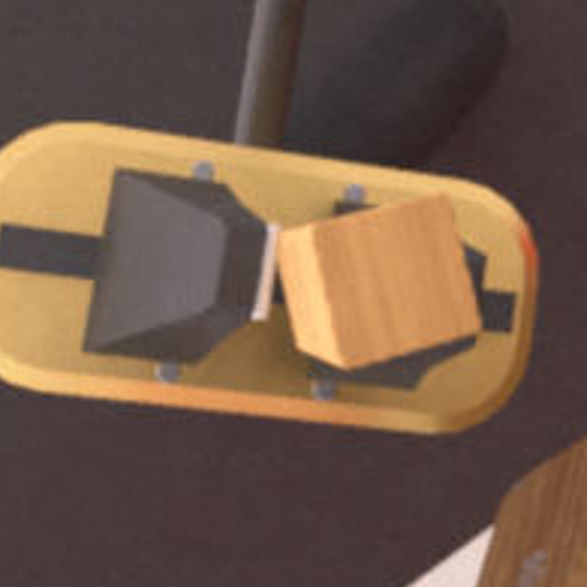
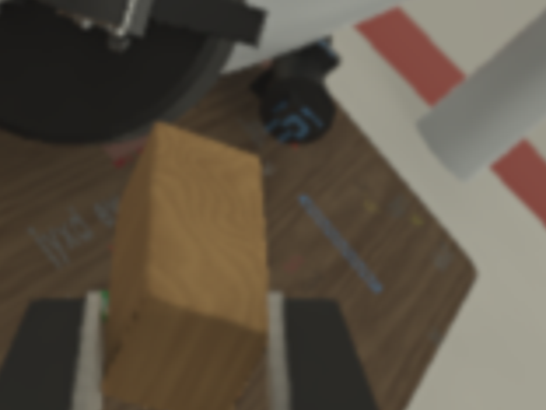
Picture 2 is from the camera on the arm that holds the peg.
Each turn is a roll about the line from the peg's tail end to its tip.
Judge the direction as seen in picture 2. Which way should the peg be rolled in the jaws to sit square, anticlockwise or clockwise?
anticlockwise
